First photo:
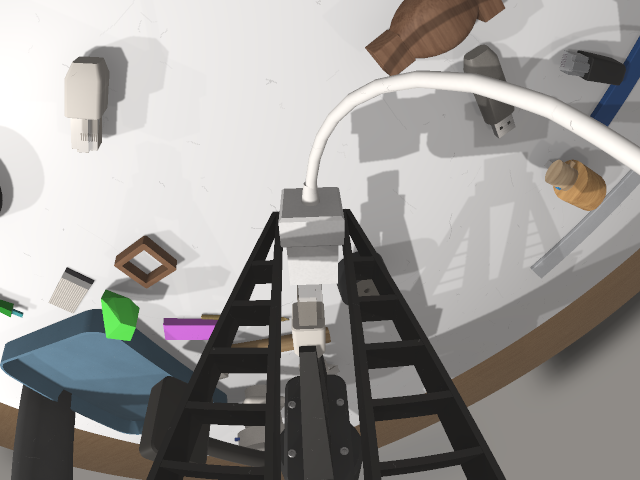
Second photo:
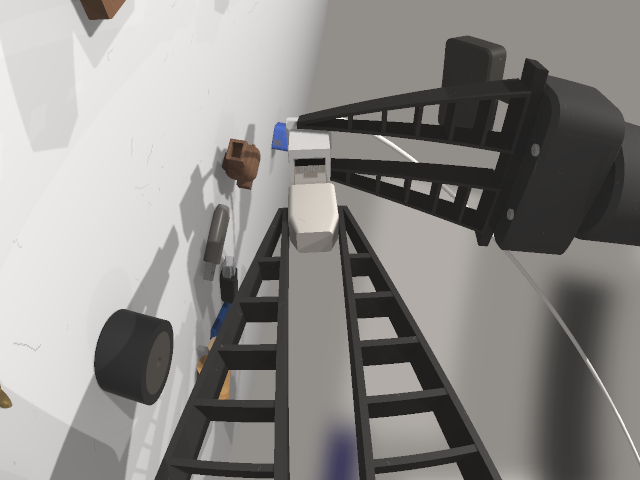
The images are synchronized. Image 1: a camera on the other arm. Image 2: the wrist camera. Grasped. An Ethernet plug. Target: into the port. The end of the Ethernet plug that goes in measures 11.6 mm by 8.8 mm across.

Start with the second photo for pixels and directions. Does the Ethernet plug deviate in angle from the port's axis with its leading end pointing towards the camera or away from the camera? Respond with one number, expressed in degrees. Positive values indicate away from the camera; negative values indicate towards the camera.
0
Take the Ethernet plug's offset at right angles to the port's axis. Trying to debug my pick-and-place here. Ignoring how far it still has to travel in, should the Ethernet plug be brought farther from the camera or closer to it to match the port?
Farther
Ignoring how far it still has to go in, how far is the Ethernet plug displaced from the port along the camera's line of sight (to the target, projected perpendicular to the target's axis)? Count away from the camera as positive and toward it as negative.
-3 mm
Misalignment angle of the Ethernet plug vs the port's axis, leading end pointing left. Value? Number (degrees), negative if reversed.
1
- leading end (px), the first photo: (306,286)
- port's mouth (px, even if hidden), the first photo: (313,268)
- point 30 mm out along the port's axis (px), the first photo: (315,324)
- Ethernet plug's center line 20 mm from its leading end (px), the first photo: (308,323)
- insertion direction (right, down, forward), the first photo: [-0.02, -0.80, -0.60]
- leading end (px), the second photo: (310,172)
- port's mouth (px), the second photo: (310,165)
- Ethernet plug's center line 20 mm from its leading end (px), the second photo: (312,207)
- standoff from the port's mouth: 8 mm
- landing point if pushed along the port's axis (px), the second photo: (309,160)
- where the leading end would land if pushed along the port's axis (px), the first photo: (305,268)
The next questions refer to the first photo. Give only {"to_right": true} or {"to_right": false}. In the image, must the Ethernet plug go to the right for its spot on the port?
{"to_right": true}
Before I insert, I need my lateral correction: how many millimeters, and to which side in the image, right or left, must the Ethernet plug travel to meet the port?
3 mm, right
